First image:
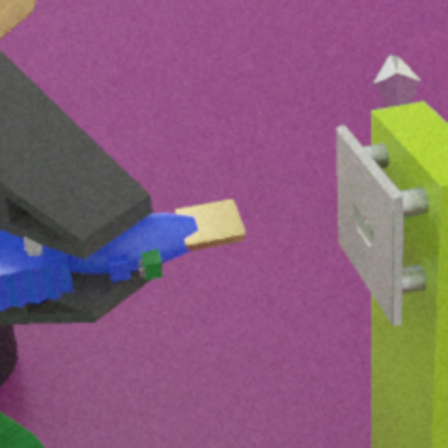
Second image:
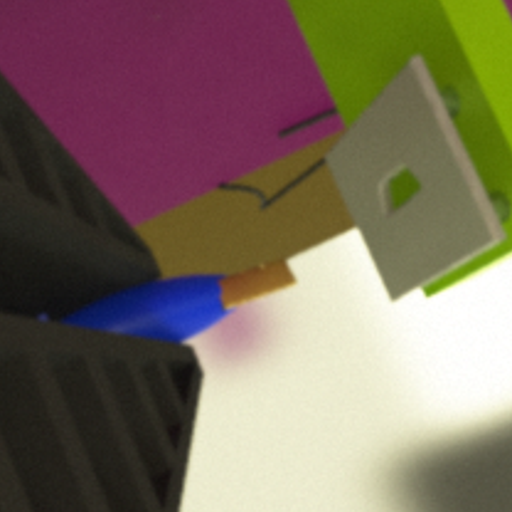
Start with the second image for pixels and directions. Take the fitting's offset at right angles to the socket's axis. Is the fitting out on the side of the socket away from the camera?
No
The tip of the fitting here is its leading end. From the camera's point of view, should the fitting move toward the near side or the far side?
Toward the far side.
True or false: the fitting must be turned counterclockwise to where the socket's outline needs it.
True
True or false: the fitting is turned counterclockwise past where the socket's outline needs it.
False
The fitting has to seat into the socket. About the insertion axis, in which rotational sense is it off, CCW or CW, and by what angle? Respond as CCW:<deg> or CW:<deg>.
CW:13
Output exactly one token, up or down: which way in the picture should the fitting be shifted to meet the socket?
up
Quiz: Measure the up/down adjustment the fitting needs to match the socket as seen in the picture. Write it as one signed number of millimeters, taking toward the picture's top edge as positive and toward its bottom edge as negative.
+6.5 mm
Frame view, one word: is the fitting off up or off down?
down
